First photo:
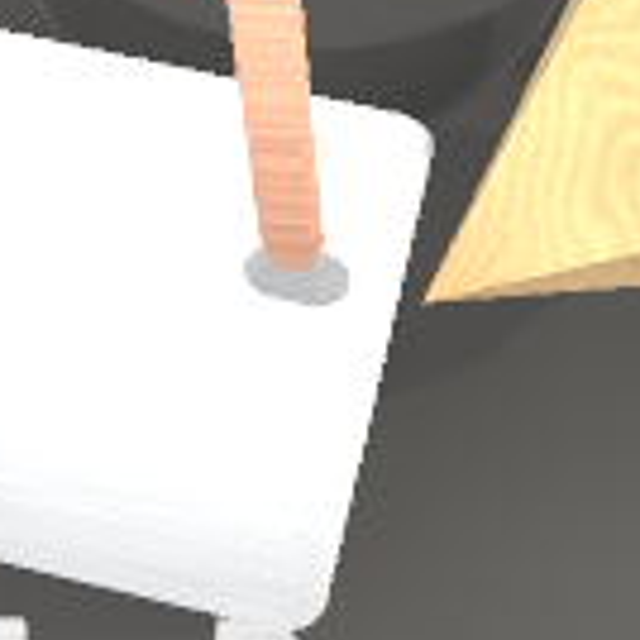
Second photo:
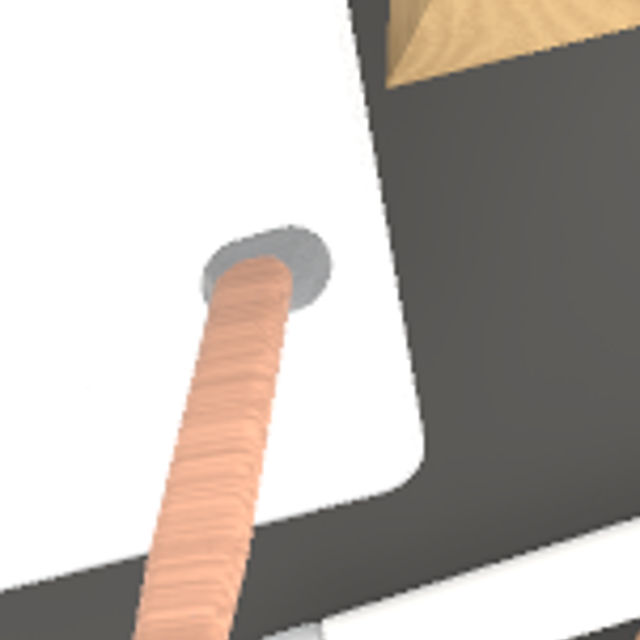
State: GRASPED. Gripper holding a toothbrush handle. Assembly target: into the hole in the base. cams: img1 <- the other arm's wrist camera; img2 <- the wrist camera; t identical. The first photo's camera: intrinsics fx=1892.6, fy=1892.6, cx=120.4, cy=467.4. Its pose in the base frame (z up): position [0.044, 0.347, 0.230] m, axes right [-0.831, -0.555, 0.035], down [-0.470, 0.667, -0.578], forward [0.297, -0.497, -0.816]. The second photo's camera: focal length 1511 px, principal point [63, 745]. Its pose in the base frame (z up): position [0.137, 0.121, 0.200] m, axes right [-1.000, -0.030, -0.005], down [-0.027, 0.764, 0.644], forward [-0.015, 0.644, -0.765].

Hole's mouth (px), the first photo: [297, 274]
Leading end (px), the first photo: [294, 262]
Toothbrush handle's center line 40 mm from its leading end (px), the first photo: [267, 30]
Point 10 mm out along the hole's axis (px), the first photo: [306, 224]
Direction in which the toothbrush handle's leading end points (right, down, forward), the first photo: [0.15, 0.60, 0.78]
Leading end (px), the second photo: [256, 268]
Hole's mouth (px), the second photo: [266, 276]
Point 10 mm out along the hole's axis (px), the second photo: [275, 314]
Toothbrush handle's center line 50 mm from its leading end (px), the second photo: [202, 530]
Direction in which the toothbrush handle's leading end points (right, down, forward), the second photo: [0.18, -0.68, 0.71]
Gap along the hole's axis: 0.7 mm
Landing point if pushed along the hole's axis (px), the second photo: [256, 265]
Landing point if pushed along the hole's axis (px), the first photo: [294, 265]

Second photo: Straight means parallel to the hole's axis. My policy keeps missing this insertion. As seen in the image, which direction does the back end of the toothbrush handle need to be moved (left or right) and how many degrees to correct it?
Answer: Right, 11 degrees

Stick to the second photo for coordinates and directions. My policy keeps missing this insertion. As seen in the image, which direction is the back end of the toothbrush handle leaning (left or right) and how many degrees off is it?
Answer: Left, 11 degrees

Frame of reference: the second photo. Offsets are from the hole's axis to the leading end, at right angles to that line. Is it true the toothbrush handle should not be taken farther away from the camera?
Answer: No

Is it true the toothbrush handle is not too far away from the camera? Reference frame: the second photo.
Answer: Yes

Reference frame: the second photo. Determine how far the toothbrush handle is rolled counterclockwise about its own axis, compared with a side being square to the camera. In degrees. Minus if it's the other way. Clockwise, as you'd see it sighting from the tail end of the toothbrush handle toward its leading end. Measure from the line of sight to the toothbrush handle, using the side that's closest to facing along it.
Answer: 23
